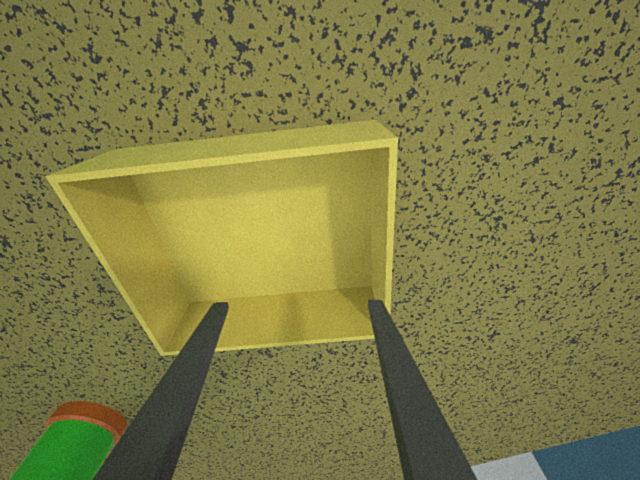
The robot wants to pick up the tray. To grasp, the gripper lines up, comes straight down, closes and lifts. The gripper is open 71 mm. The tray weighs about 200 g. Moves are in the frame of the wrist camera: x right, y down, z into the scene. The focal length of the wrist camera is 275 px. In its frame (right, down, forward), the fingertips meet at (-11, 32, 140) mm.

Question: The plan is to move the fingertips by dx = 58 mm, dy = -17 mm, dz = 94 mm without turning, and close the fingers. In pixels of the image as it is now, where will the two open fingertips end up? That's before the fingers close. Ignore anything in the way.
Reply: (333, 258) and (416, 257)

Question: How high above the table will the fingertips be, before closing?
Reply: 10 mm

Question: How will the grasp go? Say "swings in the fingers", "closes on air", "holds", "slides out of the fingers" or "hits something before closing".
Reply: holds
